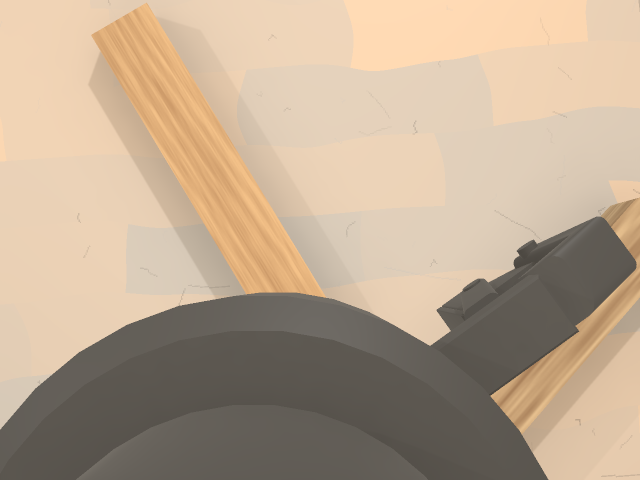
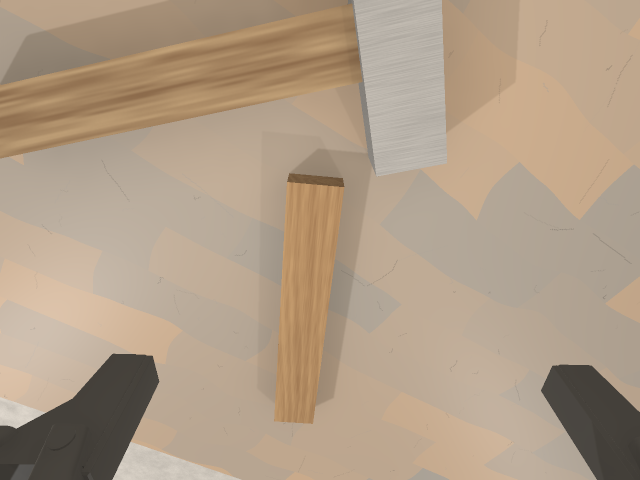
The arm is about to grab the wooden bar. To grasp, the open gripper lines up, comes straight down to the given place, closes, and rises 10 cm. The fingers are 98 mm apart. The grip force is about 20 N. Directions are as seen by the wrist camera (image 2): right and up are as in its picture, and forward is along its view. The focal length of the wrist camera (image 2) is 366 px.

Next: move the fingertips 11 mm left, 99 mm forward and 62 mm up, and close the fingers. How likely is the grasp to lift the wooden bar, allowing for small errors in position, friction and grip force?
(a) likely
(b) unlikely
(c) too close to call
a
